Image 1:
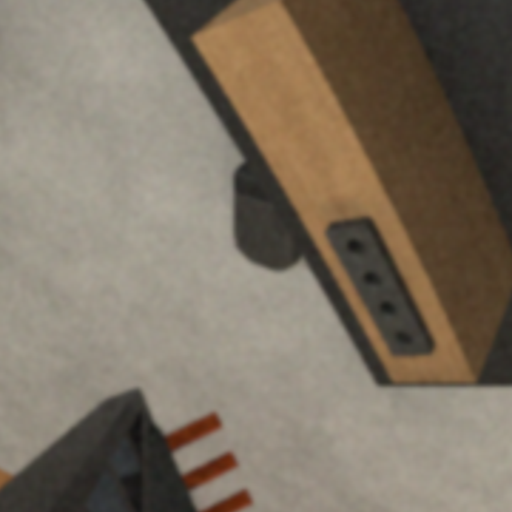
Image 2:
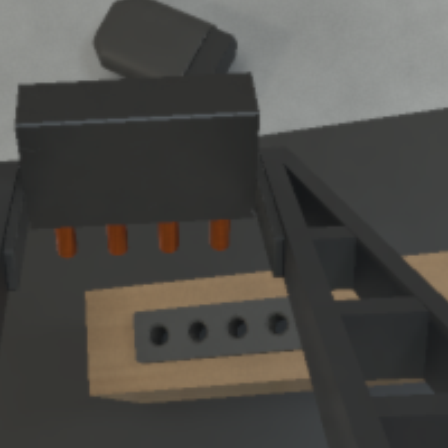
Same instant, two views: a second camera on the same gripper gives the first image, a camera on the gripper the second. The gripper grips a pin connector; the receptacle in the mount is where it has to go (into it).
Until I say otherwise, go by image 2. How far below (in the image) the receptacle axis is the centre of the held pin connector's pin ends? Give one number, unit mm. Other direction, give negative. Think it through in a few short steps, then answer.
Leading end at (143, 246), receptacle at (216, 329)
Gap along the axis ≈ 46.9 mm
Pushed straight in, it lands at (210, 290)
Its miss has a component of 39.6 px toward the top of the picture
Scale that way ≈ 5.1 px/mm
Offset = 39.6 / 5.1 = 7.8 mm
Answer: -7.8
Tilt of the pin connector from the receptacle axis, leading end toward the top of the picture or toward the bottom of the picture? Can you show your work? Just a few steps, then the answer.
Leading end at (143, 246)
30 mm back along its center line: (136, 102)
If it were straight, that would be at (77, 204)
The difference has a component of 106.6 px toward the top of the picture
At about 7.15 px/mm, that's 106.6 / 7.15 = 14.9 mm
Its rear end leans asin(14.9 / 30) = 30° that way, so its leading end points toward the bottom of the picture
Answer: Down
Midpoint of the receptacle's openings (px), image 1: (380, 295)
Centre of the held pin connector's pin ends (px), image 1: (241, 477)
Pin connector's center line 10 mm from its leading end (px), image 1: (191, 503)
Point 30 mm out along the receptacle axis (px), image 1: (317, 405)
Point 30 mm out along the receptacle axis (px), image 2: (177, 310)
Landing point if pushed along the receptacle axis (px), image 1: (349, 300)
